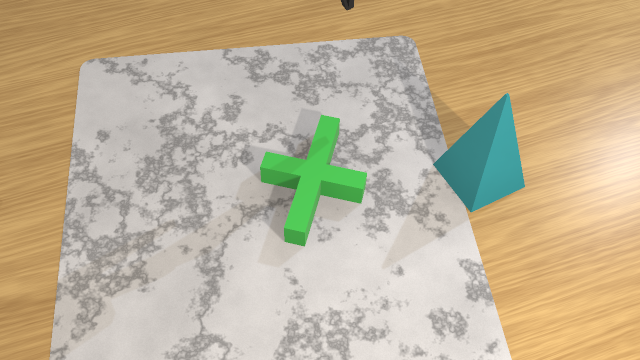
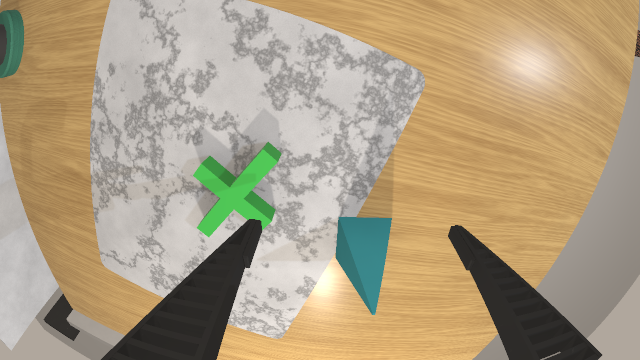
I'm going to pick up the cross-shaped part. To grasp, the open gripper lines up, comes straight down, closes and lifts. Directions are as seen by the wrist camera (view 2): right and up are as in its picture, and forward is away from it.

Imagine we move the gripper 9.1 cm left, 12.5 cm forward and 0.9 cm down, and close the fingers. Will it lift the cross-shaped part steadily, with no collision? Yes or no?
Yes
